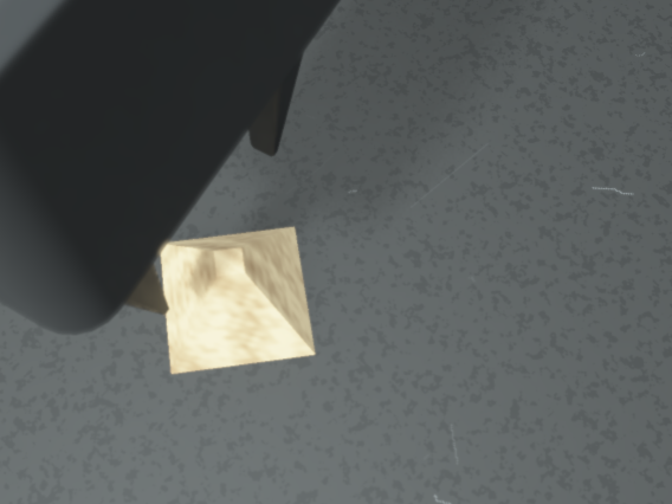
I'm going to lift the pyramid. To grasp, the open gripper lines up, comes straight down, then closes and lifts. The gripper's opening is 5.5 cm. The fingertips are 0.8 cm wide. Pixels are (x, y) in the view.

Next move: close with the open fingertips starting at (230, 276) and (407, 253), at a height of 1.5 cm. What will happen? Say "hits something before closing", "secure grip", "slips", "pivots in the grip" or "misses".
hits something before closing
